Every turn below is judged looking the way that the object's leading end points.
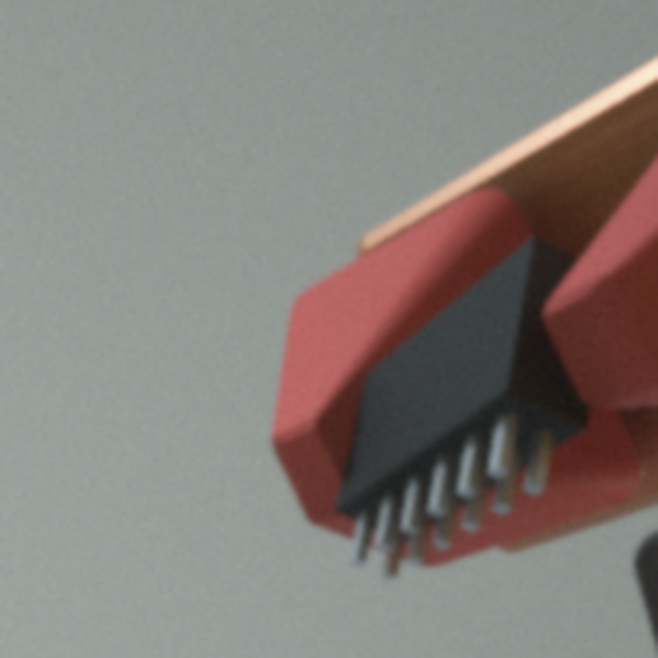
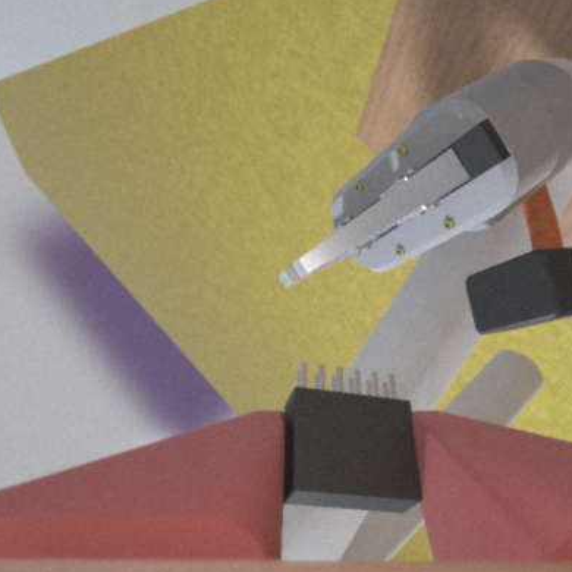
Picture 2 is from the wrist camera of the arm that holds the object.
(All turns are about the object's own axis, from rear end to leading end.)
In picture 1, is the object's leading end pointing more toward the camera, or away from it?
toward
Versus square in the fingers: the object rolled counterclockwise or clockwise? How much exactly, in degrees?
clockwise, 14.1°
